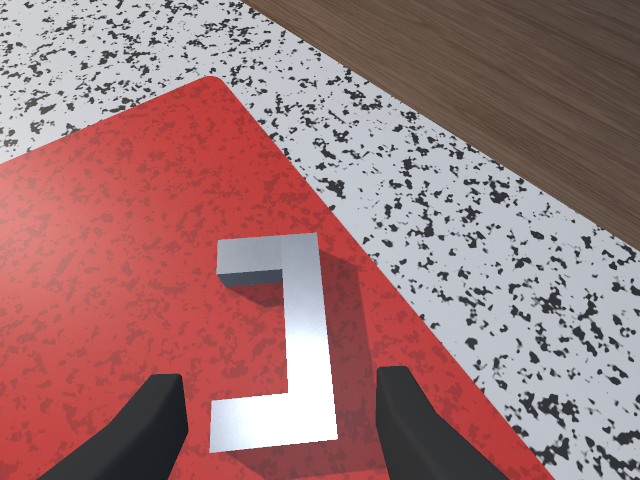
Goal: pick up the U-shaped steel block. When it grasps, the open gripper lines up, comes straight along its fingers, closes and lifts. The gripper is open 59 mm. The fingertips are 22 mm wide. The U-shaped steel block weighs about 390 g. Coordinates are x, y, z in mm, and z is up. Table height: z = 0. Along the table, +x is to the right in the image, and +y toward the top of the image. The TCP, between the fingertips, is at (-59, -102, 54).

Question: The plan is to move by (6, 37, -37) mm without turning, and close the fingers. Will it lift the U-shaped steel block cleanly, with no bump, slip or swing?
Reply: Yes.

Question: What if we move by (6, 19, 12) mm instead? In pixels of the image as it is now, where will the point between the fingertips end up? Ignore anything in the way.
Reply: (300, 330)

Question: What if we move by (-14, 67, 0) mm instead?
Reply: (253, 214)

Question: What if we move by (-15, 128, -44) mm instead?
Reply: (273, 162)

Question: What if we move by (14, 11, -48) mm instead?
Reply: (322, 378)

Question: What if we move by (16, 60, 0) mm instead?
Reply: (331, 231)

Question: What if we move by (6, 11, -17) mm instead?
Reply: (302, 370)

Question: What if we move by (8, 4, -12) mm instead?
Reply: (307, 388)
